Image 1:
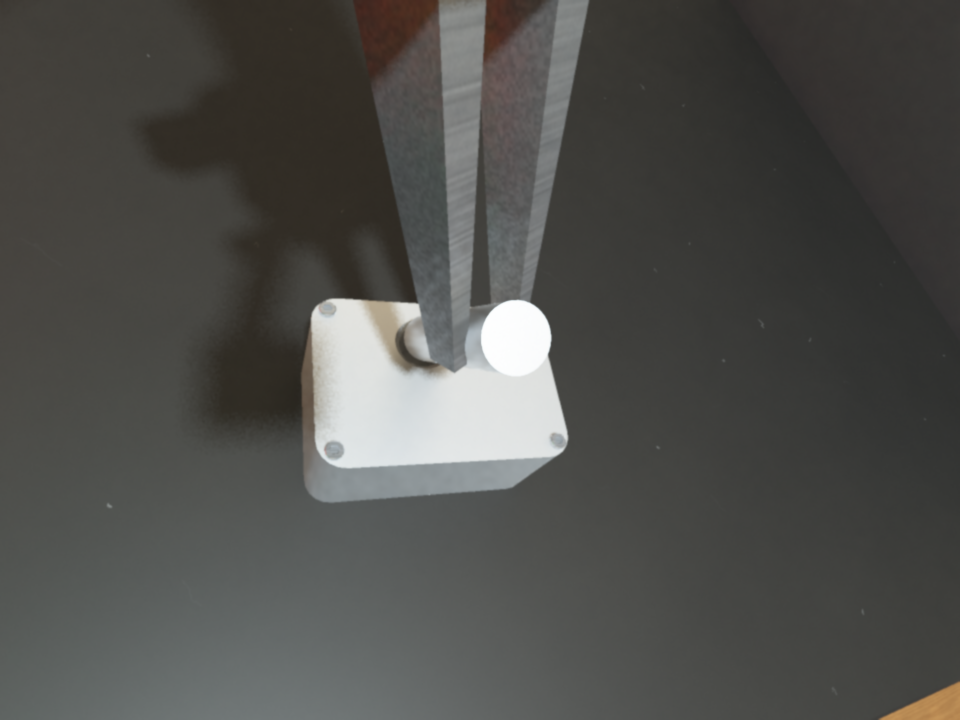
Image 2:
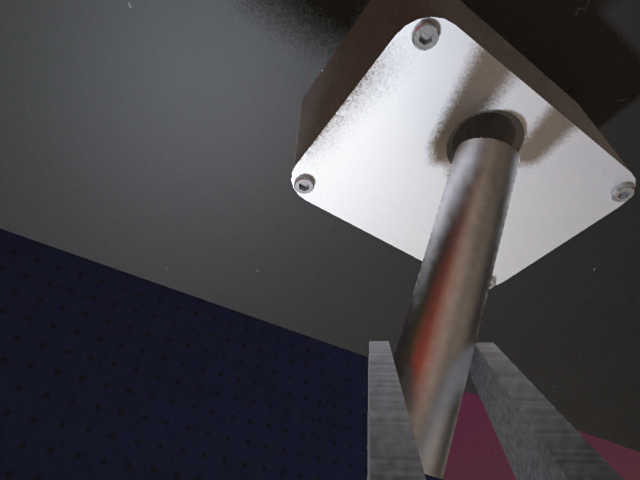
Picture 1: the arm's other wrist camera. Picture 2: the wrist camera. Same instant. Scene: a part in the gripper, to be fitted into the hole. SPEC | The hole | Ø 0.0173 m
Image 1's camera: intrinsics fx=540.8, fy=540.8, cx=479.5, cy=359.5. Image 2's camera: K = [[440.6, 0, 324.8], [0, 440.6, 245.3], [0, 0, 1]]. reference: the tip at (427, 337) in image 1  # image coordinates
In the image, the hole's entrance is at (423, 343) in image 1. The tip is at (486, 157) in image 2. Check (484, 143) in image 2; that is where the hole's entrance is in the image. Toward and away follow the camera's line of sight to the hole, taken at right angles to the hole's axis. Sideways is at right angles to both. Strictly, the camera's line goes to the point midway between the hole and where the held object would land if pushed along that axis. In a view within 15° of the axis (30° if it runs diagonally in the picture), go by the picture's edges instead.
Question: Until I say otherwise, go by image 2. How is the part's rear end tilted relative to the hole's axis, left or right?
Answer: left

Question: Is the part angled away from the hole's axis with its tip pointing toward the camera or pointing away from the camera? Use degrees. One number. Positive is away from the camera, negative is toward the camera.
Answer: -11

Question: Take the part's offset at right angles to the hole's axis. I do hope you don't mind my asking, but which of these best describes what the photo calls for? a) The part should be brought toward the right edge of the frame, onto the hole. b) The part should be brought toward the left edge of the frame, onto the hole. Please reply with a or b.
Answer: a
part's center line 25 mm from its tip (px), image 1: (446, 337)
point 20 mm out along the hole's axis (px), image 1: (438, 314)
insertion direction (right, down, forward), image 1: [-0.35, 0.47, 0.81]
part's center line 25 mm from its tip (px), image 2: (464, 238)
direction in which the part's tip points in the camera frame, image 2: [0.34, -0.89, 0.31]
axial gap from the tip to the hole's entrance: 6 mm
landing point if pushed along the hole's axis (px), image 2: (482, 145)
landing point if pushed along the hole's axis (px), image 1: (422, 345)
